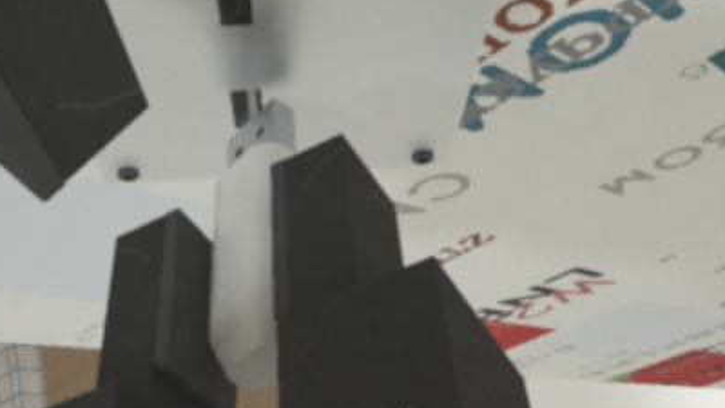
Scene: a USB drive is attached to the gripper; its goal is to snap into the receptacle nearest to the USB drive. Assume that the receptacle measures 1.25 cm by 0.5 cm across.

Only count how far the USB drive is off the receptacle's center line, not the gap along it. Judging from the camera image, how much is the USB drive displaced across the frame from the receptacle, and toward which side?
2 mm toward the right

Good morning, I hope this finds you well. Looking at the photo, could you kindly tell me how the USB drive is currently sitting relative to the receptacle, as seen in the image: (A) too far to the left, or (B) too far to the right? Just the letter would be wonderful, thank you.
B

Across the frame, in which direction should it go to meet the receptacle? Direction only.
left

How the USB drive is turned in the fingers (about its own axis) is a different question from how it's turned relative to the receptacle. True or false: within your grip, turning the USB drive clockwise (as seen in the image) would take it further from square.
False

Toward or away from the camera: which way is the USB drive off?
Toward the camera

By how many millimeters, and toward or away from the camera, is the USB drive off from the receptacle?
1 mm toward the camera.

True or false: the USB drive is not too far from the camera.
True

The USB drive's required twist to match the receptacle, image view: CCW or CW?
CCW

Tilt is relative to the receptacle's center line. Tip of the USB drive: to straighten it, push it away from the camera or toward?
Toward

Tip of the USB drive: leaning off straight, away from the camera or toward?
Away

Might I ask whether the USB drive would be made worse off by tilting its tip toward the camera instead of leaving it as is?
No

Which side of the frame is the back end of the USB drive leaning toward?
Left

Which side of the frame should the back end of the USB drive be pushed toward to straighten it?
Right
